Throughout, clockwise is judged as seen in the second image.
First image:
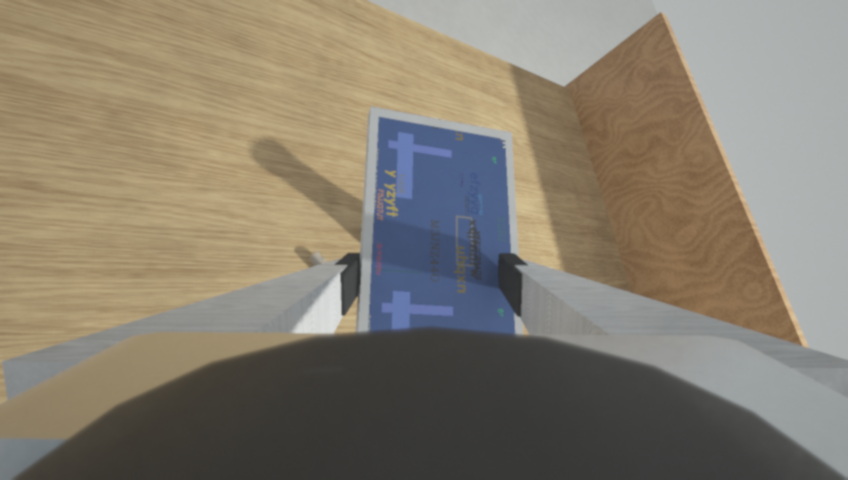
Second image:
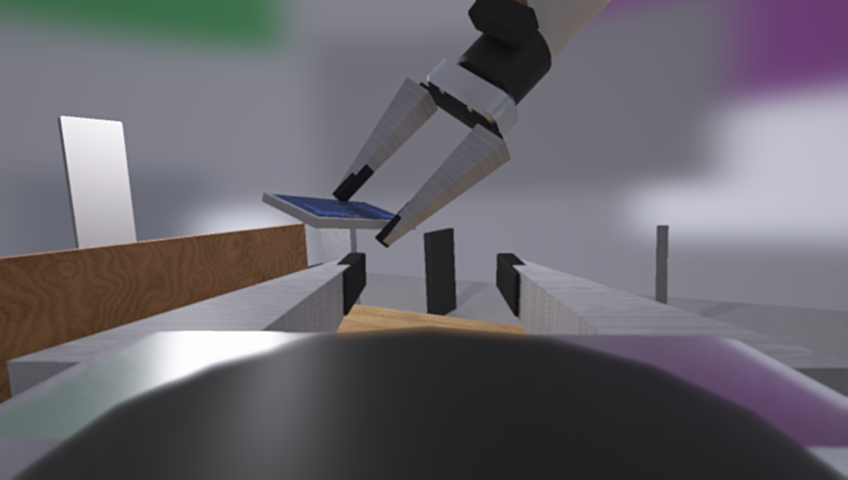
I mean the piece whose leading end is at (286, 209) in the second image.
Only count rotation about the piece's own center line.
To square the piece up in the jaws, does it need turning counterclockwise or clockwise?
clockwise
